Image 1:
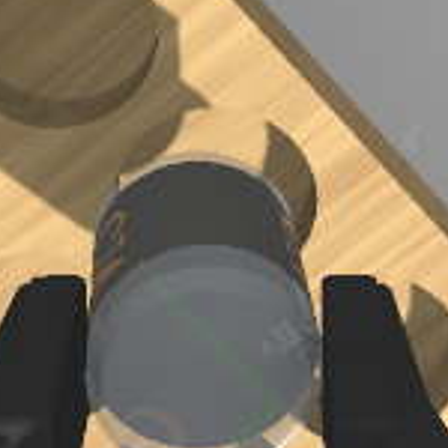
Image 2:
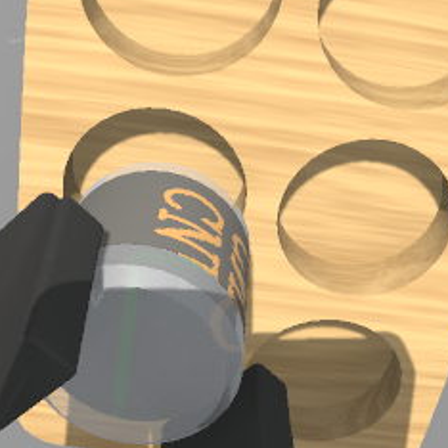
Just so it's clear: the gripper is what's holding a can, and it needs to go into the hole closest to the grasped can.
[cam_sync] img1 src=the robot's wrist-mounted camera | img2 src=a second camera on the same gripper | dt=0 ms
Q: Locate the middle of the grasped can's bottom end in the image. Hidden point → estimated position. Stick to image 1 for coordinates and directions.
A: (193, 235)
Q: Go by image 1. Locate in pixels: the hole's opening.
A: (215, 202)
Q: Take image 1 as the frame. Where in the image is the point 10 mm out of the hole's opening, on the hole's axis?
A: (215, 234)
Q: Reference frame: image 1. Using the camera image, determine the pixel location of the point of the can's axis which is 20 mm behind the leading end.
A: (200, 309)
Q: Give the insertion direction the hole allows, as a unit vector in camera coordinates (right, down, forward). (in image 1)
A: [-0.02, -0.25, 0.97]
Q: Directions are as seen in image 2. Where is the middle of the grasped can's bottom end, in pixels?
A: (160, 239)
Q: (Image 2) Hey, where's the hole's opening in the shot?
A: (154, 193)
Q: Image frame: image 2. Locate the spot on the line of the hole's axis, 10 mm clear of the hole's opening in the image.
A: (149, 221)
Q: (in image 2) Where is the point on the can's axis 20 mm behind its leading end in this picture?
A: (145, 303)
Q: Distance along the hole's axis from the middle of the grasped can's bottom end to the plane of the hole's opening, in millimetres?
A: 11.3 mm
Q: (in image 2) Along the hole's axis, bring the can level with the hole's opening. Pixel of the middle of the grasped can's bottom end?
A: (164, 206)
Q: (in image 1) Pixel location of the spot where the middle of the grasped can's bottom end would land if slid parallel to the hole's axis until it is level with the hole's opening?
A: (195, 200)
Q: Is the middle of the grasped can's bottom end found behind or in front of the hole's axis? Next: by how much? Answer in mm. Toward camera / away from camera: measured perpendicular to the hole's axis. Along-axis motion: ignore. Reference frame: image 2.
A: behind, 2.4 mm
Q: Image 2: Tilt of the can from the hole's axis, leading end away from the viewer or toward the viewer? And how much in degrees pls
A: away, 2°
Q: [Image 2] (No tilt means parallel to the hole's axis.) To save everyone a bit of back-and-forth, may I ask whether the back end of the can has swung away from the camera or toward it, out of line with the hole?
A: Toward
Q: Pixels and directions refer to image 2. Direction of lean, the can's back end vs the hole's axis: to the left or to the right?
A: left
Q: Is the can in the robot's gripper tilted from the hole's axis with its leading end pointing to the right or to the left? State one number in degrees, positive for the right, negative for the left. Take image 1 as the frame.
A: -4
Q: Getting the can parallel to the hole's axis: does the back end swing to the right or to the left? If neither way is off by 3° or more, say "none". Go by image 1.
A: left
